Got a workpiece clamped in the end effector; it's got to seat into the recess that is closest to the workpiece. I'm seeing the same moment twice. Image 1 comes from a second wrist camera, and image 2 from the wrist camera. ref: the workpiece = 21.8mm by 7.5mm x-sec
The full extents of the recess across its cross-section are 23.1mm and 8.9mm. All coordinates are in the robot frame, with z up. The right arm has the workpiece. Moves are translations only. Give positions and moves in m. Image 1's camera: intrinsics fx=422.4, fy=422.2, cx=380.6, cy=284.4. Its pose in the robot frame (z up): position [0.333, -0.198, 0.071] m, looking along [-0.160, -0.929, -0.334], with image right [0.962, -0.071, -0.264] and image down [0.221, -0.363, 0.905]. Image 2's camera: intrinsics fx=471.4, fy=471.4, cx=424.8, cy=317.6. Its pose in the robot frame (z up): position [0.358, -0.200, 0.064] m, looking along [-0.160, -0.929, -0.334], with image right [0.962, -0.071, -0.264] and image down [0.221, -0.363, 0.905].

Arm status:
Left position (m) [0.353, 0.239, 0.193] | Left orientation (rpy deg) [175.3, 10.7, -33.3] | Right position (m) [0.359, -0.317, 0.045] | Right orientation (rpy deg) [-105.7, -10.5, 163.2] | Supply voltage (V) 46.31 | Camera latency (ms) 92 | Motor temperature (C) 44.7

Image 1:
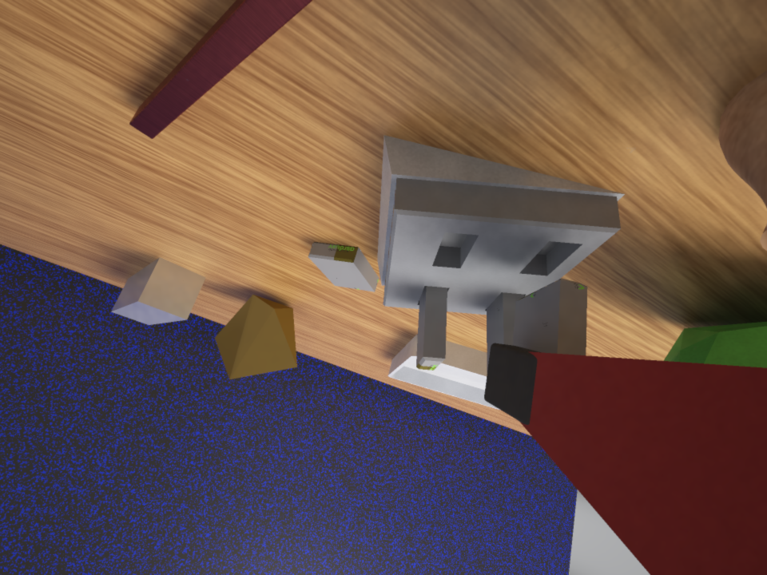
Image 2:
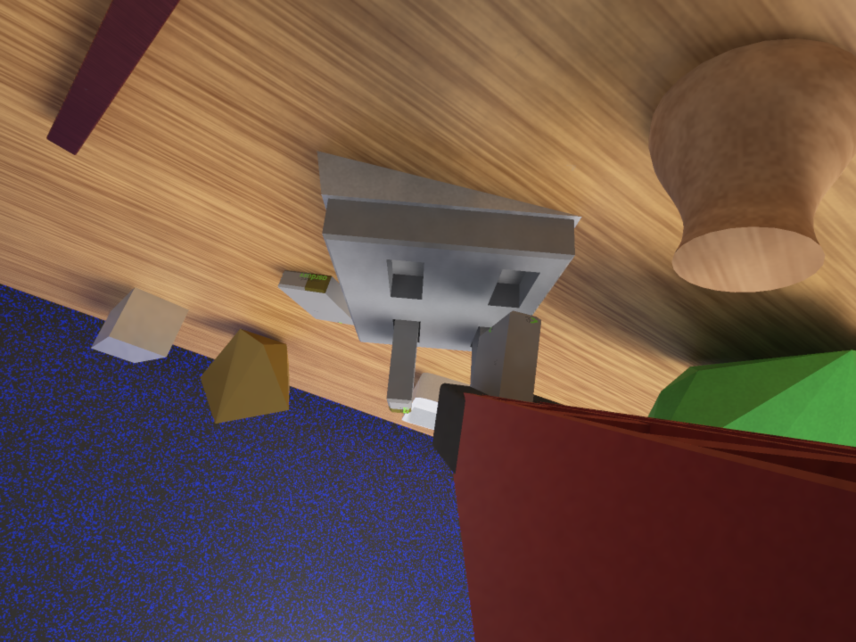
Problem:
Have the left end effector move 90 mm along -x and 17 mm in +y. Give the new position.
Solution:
[0.263, 0.256, 0.193]
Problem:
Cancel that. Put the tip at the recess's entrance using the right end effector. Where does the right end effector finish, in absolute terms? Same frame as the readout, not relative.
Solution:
[0.358, -0.318, 0.035]
